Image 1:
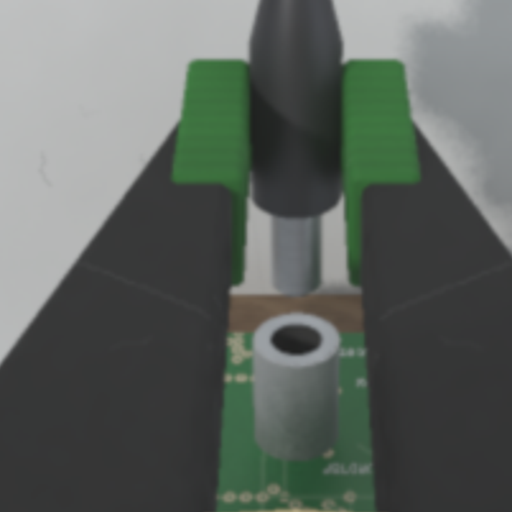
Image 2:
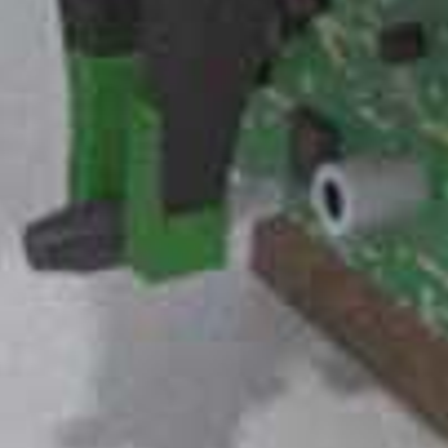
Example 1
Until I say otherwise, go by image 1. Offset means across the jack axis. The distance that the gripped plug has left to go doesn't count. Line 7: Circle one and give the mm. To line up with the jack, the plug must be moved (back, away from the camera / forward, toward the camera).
Back, away from the camera, 3.1 mm
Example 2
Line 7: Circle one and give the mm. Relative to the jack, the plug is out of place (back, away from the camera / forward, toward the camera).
Forward, toward the camera, 3.1 mm
